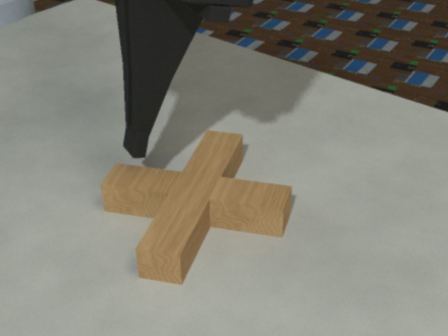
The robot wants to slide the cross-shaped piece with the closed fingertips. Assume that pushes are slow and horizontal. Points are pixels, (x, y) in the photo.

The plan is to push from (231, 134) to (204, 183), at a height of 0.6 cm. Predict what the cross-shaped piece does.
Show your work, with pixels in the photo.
In the photo, it goes mostly down.
The center of mass is at (195, 198). Projected to the push's height, it's at (196, 202).
The push's line passes through the center of mass.
Pushing down, through the center of mass, slides it with almost no turn.
Answer: It slides along with almost no turn.
